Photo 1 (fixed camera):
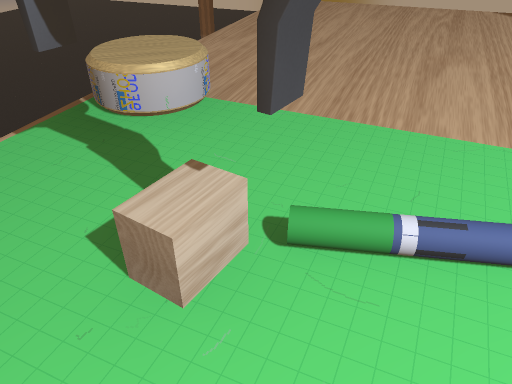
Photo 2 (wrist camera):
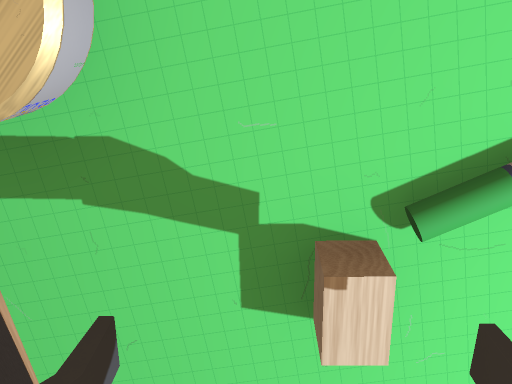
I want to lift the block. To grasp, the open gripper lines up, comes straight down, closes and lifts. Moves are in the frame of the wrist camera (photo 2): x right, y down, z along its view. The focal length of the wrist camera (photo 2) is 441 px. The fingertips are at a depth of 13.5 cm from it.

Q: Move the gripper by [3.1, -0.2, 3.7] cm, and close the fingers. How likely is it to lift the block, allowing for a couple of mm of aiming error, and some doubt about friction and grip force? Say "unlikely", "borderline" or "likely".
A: borderline
